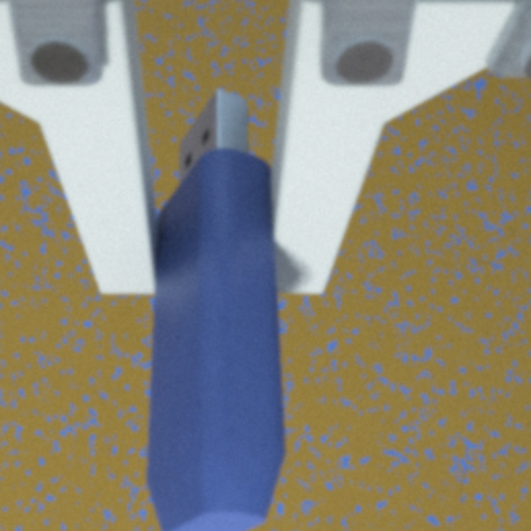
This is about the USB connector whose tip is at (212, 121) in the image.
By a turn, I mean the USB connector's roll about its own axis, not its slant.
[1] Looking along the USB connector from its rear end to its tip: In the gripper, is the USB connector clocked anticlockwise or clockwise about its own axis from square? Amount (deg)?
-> Clockwise, 26.1 degrees
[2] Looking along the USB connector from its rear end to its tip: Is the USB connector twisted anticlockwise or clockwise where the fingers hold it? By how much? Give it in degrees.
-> Clockwise, 26.1 degrees
